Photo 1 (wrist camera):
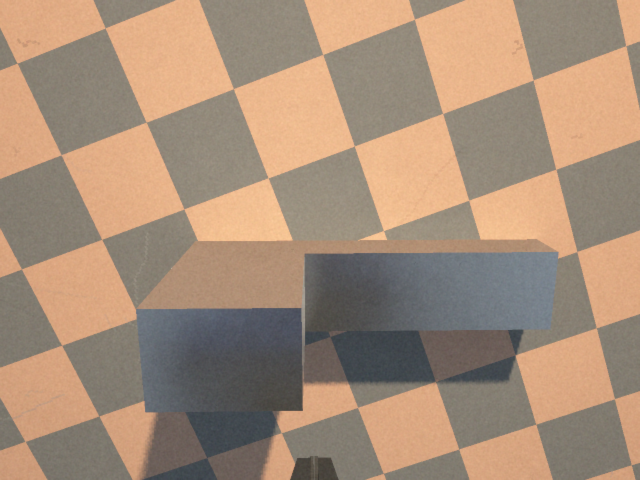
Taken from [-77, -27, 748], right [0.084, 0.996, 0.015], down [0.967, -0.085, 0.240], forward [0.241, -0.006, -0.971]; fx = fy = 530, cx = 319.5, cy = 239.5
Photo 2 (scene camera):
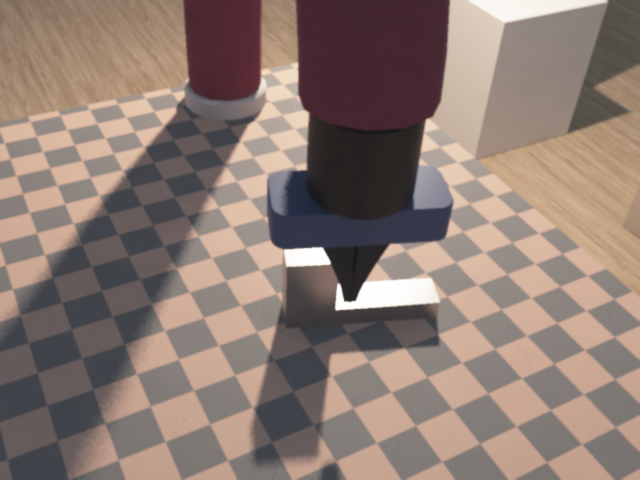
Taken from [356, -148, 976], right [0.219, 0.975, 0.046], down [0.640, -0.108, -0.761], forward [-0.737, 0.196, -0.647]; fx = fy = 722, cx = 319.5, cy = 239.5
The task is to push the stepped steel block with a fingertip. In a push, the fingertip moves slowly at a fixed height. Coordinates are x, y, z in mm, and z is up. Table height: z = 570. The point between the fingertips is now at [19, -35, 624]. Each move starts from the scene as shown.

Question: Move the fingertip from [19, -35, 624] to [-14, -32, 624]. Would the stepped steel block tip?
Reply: Yes.

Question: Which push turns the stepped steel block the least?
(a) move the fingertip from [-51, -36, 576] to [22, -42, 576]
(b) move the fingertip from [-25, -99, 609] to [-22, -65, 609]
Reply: (b)

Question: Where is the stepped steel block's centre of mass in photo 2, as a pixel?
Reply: [337, 290]

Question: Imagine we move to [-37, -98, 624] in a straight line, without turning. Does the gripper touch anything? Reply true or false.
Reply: true

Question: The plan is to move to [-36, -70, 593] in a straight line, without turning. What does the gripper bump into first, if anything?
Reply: The stepped steel block

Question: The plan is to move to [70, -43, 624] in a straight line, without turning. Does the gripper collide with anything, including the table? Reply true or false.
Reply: false

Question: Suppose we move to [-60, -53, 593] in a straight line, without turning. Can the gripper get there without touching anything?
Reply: No.

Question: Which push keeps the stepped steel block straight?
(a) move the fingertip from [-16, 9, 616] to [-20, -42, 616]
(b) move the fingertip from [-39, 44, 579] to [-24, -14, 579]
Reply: (a)
